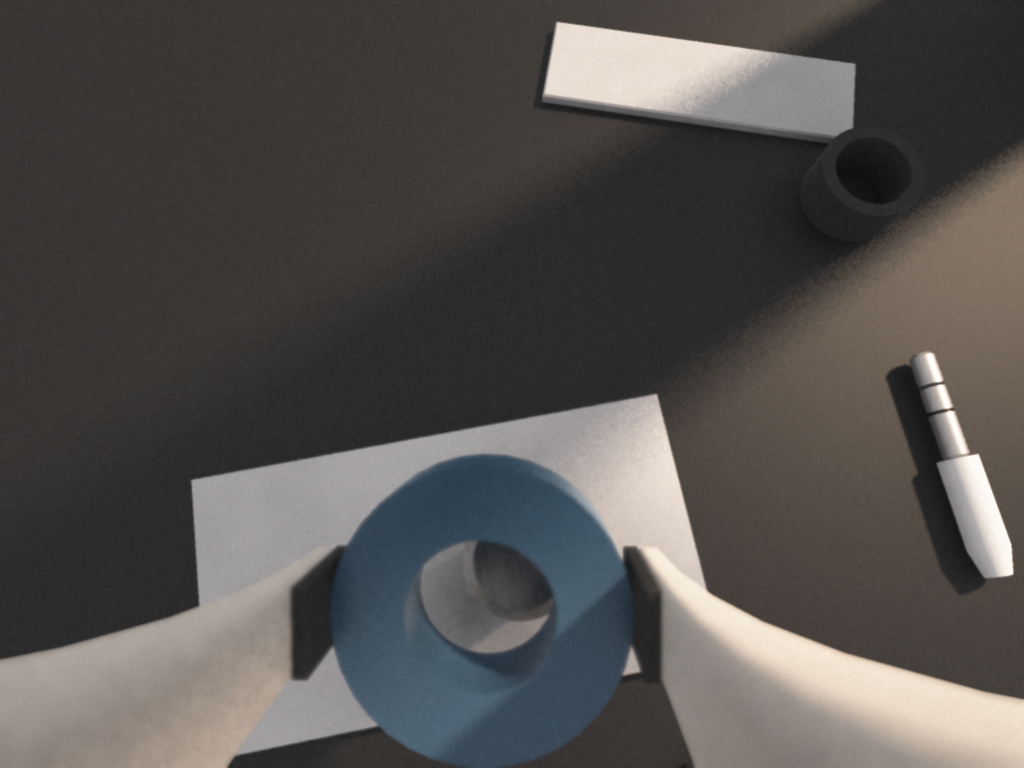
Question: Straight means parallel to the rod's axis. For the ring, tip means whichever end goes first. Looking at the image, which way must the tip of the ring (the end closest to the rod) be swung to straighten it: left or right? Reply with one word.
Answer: left
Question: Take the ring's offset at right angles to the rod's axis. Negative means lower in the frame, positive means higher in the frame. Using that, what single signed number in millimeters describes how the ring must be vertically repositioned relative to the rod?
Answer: +4.2 mm
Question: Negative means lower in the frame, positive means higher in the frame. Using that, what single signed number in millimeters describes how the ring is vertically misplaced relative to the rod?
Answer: -4.2 mm
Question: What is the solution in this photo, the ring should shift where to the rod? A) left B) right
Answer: B
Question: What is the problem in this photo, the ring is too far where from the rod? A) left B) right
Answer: A
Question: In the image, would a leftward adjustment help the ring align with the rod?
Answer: No
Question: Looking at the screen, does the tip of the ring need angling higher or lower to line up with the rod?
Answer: Lower
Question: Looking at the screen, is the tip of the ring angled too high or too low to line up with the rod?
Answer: Too high
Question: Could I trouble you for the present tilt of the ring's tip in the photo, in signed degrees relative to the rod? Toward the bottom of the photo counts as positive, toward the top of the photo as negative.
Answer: -16°
